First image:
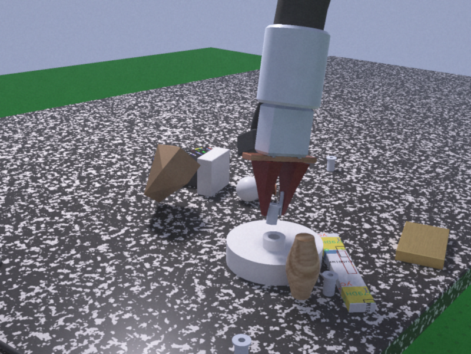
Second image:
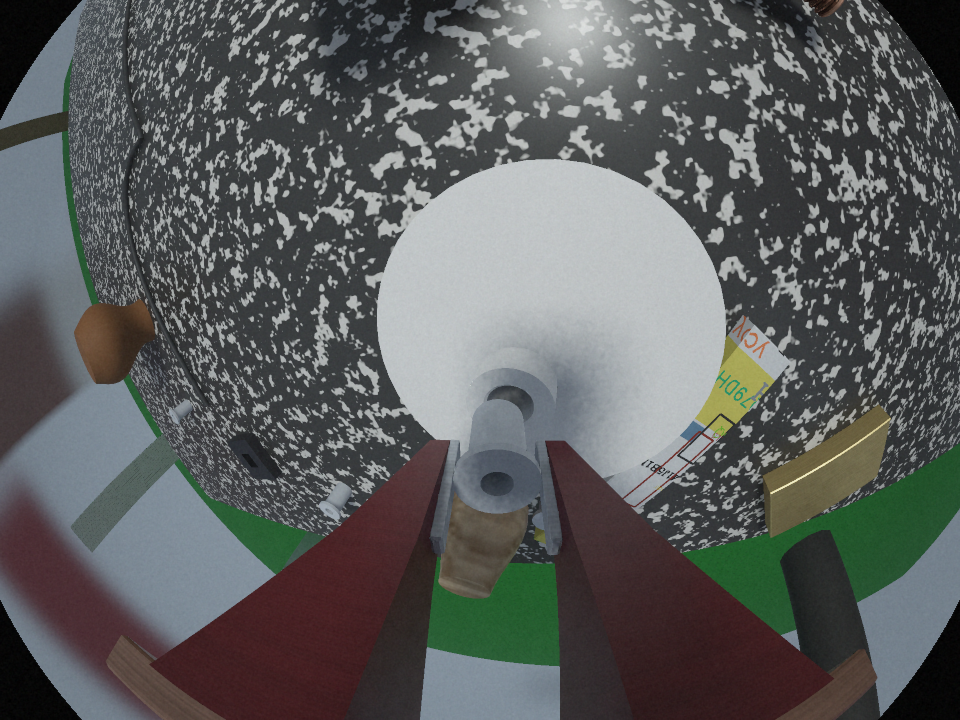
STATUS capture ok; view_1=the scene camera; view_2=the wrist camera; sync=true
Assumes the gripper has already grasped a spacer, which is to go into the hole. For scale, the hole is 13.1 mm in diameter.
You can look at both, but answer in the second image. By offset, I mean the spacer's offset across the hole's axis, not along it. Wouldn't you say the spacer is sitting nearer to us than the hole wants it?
Yes
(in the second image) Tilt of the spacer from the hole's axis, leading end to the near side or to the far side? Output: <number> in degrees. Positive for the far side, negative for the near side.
9
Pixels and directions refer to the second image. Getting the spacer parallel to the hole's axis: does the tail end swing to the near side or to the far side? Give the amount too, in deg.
9° to the far side
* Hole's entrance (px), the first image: (274, 236)
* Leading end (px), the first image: (271, 223)
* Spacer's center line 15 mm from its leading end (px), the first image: (273, 210)
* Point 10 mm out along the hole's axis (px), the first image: (274, 227)
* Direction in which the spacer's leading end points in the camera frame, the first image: [-0.12, 0.98, 0.16]
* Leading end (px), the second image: (497, 421)
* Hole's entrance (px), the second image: (509, 407)
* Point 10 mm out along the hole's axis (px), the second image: (502, 431)
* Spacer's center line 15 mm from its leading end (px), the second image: (497, 462)
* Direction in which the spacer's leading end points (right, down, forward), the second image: [0.05, -0.37, 0.93]
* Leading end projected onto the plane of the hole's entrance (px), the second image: (507, 391)
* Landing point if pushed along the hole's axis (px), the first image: (270, 234)
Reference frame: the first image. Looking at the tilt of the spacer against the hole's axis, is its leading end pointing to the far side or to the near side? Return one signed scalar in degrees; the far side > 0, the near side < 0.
-12
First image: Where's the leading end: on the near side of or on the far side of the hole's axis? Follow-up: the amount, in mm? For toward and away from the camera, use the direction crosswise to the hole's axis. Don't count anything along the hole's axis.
3.8 mm to the far side
